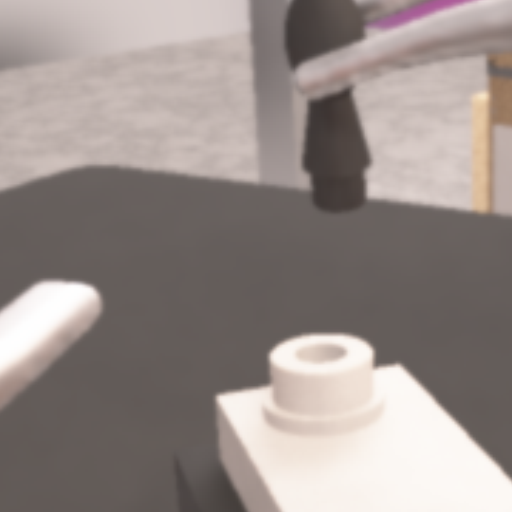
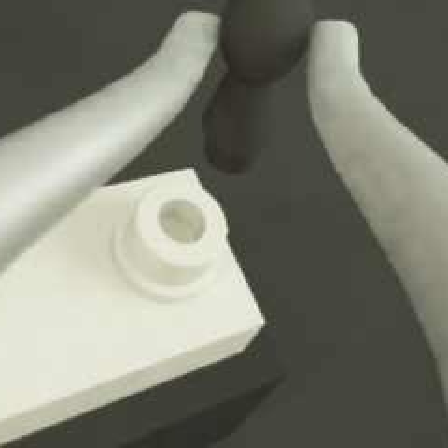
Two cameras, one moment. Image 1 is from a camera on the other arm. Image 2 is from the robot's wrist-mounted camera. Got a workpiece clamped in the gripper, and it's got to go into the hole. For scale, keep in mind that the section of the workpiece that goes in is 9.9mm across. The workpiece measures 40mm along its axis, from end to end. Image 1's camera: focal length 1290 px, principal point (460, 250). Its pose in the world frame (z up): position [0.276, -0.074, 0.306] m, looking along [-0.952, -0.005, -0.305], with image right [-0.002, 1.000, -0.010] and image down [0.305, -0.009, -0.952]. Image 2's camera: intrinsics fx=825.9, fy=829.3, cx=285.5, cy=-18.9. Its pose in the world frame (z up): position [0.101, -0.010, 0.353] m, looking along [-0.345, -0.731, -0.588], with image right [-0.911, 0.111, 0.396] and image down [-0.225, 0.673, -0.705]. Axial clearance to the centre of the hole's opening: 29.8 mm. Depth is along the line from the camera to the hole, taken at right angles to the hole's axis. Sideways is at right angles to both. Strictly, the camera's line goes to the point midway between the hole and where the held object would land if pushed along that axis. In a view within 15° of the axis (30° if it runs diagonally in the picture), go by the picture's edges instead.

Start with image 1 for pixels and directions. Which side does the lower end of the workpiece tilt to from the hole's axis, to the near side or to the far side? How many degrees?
Far side, 10°

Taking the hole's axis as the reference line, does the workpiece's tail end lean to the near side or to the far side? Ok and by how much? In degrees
Near side, 10°

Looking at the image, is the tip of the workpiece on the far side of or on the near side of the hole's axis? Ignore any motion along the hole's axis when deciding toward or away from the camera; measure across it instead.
Near side

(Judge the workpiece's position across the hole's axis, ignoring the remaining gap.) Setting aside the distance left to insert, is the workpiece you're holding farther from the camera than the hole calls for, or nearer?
Nearer
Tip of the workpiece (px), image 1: (340, 201)
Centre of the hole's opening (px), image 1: (321, 353)
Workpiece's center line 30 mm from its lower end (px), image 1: (325, 40)
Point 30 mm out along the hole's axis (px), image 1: (314, 198)
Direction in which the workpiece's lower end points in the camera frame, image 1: [0.04, 0.88, 0.48]
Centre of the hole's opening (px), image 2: (182, 220)
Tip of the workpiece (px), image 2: (230, 151)
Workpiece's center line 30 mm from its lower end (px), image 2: (265, 27)
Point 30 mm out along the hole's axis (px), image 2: (236, 130)
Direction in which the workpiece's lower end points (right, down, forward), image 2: [-0.22, 0.75, 0.62]
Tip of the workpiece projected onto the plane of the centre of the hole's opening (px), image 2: (176, 241)
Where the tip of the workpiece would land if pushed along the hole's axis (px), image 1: (346, 355)

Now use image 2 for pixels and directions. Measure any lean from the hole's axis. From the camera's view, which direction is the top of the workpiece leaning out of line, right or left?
Left

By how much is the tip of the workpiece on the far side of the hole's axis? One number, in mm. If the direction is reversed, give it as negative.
-4.9
